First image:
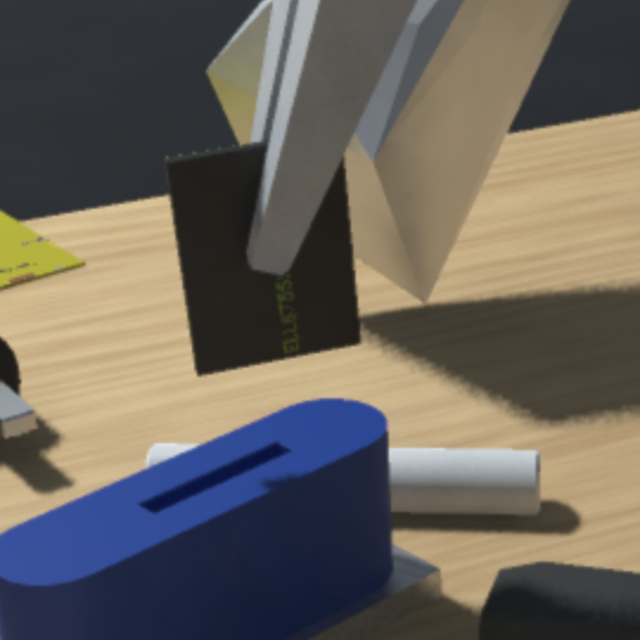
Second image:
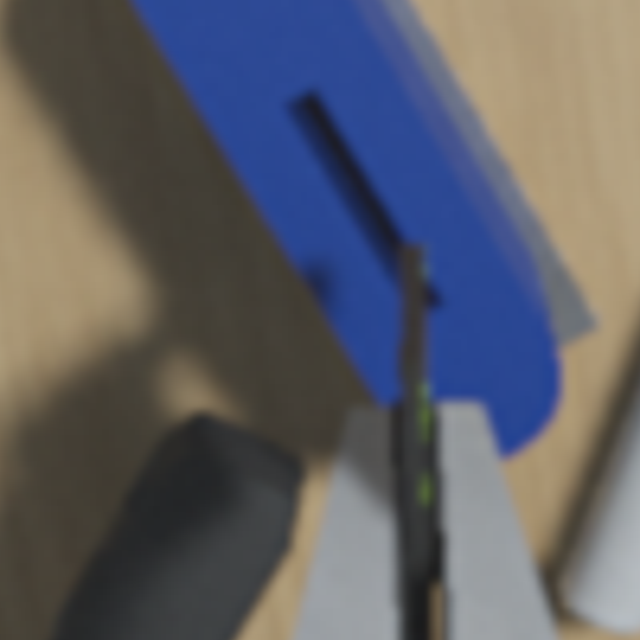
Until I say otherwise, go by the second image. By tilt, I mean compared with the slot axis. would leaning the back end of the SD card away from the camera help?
yes

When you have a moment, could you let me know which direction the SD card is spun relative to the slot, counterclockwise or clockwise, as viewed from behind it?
Clockwise

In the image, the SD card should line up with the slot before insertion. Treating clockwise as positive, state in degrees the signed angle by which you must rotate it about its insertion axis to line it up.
-28°

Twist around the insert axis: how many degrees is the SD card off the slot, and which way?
28°, clockwise

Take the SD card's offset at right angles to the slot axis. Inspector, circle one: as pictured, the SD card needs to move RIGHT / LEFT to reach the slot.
Left

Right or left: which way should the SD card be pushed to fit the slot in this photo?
It should be pushed to the left.

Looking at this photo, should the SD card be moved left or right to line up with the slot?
It should be moved left.

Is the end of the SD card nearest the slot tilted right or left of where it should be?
right

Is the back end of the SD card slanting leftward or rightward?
It slants leftward.

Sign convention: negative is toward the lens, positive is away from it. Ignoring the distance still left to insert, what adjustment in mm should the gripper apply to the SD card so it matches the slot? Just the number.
-10.9
